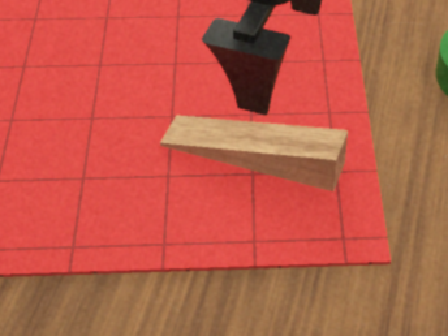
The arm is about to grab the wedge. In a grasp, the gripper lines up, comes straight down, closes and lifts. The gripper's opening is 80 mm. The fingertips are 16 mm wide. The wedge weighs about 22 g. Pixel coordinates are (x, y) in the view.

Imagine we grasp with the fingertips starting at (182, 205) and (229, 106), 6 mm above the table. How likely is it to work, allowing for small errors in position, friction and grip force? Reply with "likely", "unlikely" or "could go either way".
could go either way
